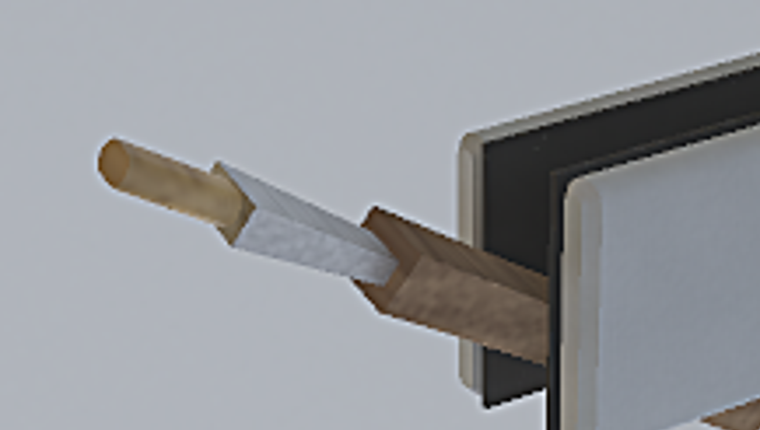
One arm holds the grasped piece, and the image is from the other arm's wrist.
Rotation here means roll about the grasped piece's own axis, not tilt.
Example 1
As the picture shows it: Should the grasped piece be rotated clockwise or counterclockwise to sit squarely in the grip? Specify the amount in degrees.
Counterclockwise, 13 deg
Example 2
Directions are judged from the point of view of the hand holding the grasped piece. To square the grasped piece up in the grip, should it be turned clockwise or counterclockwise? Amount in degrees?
Clockwise, 13 deg
